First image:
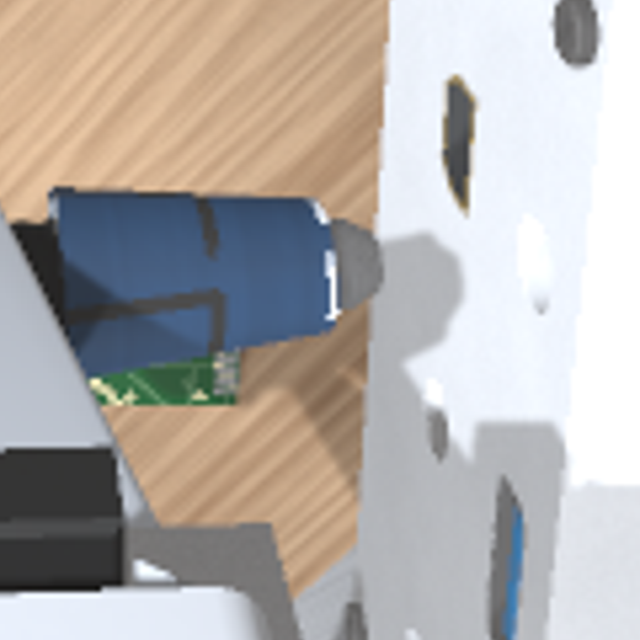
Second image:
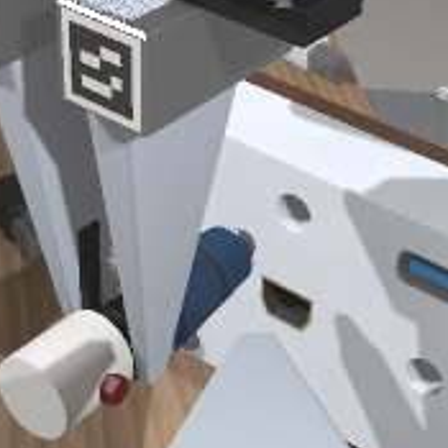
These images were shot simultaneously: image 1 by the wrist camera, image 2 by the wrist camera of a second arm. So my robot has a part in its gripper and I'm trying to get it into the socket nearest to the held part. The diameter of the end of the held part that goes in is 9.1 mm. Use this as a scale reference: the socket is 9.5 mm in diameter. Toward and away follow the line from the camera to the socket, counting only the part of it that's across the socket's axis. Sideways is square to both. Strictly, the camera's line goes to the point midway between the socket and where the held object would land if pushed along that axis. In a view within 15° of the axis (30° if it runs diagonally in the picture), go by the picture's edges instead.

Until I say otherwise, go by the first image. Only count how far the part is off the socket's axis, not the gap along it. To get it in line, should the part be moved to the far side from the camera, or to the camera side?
To the far side from the camera, 1 mm.
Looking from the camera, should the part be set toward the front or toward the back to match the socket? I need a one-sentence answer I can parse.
It should be set toward the back.
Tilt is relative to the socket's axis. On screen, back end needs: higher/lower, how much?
Higher, 2°
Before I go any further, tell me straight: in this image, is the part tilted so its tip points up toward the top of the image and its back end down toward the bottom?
Yes
